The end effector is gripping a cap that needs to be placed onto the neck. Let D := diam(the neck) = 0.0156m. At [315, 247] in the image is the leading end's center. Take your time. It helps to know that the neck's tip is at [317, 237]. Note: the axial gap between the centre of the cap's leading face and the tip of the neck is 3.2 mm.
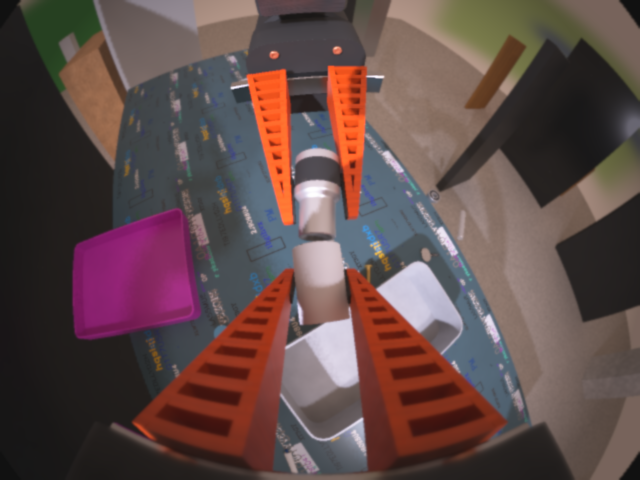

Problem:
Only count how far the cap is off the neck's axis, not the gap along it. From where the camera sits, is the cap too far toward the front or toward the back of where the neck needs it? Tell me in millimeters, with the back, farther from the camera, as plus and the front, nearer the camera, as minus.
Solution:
+6.0 mm
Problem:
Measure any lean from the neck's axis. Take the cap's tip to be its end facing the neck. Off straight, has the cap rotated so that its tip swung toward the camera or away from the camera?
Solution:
Away from the camera
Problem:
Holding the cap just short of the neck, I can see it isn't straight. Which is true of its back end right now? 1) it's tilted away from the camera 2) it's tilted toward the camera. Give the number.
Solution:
2
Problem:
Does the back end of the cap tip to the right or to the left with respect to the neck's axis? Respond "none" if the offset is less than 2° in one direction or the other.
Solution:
Right
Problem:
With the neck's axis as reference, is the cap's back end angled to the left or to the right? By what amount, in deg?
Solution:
Right, 7°
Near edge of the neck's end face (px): [317, 232]
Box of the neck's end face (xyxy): [298, 232, 335, 241]
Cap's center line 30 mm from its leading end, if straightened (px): [315, 317]
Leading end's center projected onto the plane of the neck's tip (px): [316, 240]
